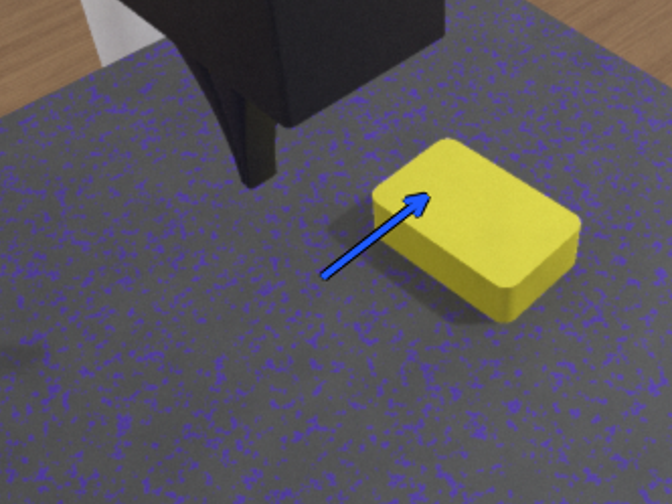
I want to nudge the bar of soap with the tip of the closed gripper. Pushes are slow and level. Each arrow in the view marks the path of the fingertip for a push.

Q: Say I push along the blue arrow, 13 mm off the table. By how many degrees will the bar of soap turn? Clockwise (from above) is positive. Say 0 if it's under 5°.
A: 28
